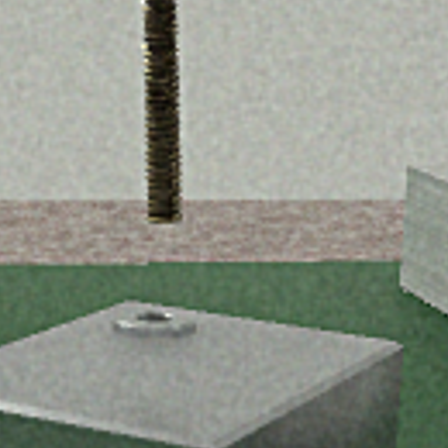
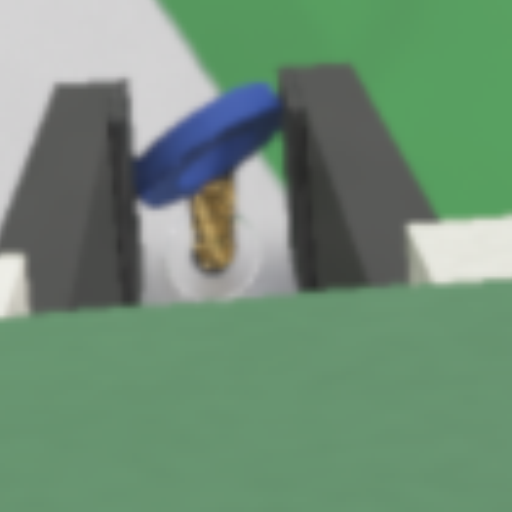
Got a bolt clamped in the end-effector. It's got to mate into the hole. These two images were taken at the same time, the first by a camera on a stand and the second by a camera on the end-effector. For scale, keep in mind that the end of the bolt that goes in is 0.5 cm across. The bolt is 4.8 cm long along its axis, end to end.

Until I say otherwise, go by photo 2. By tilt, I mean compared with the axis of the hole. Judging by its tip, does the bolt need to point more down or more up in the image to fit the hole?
up
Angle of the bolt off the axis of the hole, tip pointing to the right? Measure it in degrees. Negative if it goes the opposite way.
0
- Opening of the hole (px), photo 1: (154, 317)
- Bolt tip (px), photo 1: (164, 220)
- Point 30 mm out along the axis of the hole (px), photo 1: (162, 93)
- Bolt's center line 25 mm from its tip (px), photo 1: (160, 31)
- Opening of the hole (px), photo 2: (212, 253)
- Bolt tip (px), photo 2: (215, 247)
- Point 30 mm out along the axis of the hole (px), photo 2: (208, 208)
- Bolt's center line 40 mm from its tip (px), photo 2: (208, 146)
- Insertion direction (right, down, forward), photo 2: [-0.01, 0.25, 0.97]
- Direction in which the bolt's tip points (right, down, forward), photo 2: [0.00, 0.32, 0.95]
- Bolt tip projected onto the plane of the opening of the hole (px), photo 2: (217, 265)
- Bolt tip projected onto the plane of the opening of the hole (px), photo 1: (161, 315)
